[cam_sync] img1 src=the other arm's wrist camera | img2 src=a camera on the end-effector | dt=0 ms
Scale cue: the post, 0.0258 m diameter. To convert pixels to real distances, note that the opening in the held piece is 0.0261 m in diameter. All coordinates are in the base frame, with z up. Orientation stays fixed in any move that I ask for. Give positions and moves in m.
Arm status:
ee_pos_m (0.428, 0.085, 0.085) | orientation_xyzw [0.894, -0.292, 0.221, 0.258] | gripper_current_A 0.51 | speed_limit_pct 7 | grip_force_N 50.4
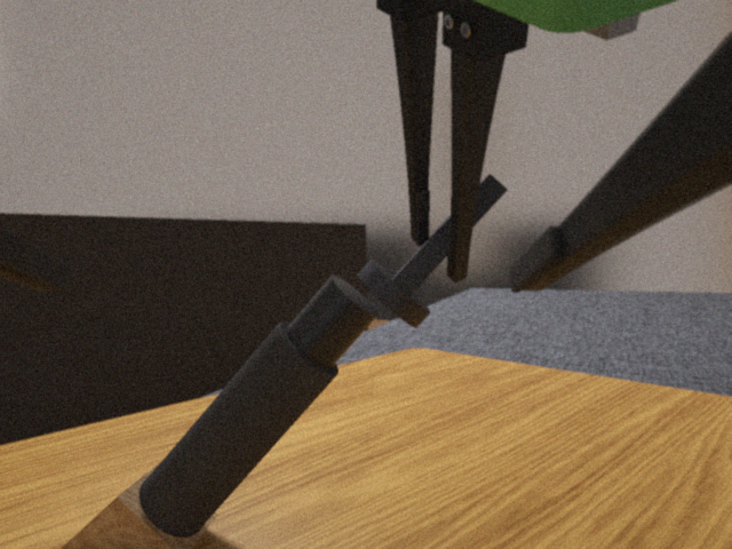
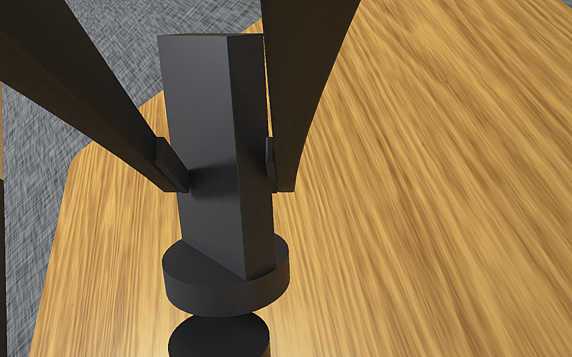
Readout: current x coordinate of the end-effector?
0.428
